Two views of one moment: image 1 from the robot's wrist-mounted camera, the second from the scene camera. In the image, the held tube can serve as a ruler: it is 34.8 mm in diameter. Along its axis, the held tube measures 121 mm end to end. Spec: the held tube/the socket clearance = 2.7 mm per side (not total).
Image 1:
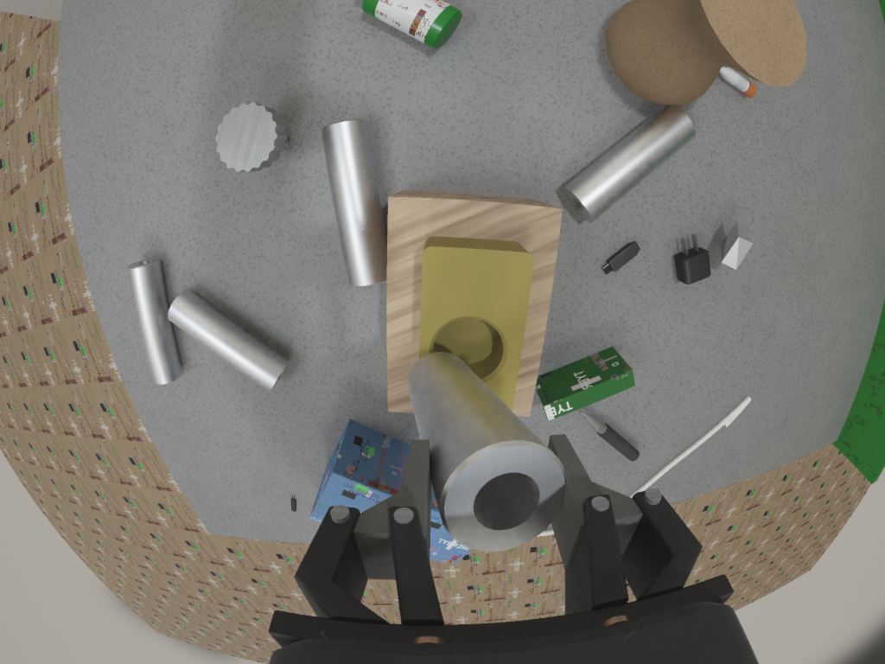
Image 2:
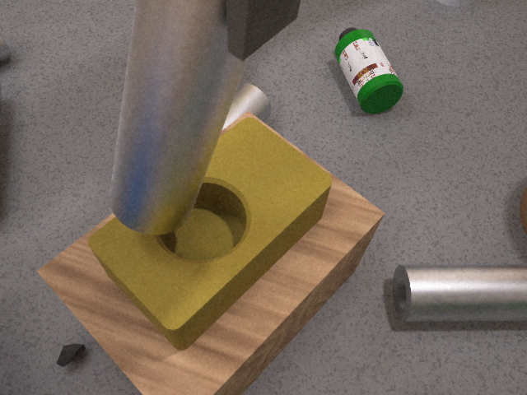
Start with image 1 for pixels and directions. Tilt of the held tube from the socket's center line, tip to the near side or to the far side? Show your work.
Tip at (439, 383)
50 mm back along its center line: (456, 413)
If it were straight, that would be at (439, 441)
The difference has a component of 23.7 px to the near side
At about 1.83 px/mm, that's 23.7 / 1.83 = 13.0 mm
Its back end leans asin(13.0 / 50) = 15° that way, so its tip points to the far side
Final answer: Far side
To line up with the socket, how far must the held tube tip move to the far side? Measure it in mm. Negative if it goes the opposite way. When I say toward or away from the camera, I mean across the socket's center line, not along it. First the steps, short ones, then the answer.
Image 1: tip at (439, 383), socket at (468, 352)
Image 2: tip at (152, 200), socket at (201, 217)
Let g be the gap along the axis, d the offset away from image 1's camera, and s the offset to the right in image 1
s ≈ -17.1 mm
In image 1 it looks 14.0 mm out along the axis: 0.45 g + 0.89 d + 0.08 s = 14.0
In image 2 it looks 10.5 mm out along the axis: 0.49 g - 0.59 d - 0.64 s = 10.5
Solving: g = 12.4 mm, d = 11.0 mm
Final answer: -11.0
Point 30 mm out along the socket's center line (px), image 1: (472, 380)
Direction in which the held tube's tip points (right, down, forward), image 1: [-0.15, -0.13, 0.98]
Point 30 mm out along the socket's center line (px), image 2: (196, 180)
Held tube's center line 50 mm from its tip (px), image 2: (173, 116)
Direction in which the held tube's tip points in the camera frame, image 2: [-0.32, 0.59, 0.75]
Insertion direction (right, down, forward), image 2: [-0.03, 0.52, 0.85]
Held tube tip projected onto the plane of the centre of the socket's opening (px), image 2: (156, 214)
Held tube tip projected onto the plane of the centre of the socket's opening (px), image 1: (439, 372)
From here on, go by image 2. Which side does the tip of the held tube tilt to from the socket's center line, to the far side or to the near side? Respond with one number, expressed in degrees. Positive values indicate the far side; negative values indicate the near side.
-1
